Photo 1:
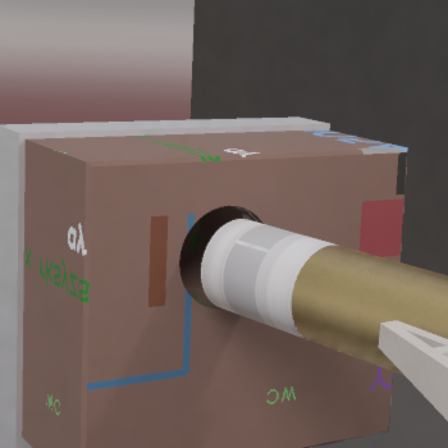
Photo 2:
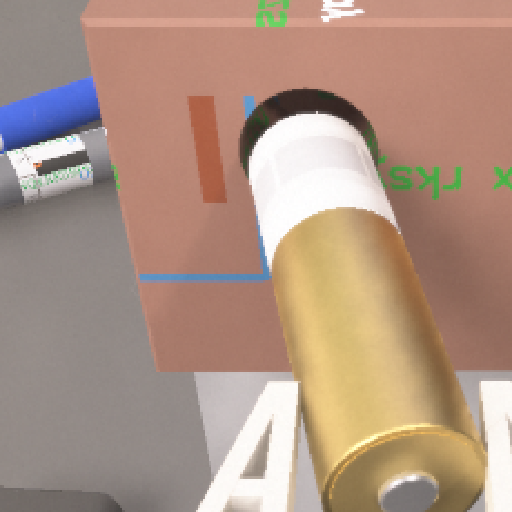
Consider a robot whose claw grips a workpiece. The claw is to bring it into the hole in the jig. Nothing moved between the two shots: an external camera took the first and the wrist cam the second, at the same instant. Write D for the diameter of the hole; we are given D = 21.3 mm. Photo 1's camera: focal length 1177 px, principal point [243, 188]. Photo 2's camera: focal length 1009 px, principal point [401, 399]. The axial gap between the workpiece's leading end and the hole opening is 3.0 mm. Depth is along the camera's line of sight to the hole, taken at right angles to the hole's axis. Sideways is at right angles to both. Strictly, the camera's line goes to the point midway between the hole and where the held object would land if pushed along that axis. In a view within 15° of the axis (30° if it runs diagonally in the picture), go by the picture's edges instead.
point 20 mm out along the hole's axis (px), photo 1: [279, 281]

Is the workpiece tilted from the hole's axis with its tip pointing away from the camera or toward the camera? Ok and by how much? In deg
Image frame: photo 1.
11° toward

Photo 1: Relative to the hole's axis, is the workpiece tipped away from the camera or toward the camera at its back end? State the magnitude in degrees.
11° away
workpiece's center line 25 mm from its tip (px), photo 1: [326, 293]
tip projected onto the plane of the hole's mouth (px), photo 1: [226, 260]
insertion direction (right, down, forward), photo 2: [-0.01, -0.68, 0.73]
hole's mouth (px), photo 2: [309, 154]
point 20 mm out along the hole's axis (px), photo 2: [301, 227]
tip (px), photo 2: [309, 167]
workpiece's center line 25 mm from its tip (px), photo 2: [339, 265]
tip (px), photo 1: [234, 263]
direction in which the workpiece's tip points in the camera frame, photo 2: [-0.22, -0.68, 0.70]
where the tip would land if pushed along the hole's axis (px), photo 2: [310, 157]
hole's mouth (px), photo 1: [226, 257]

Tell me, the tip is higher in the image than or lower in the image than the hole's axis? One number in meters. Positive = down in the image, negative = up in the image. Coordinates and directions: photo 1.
0.0004
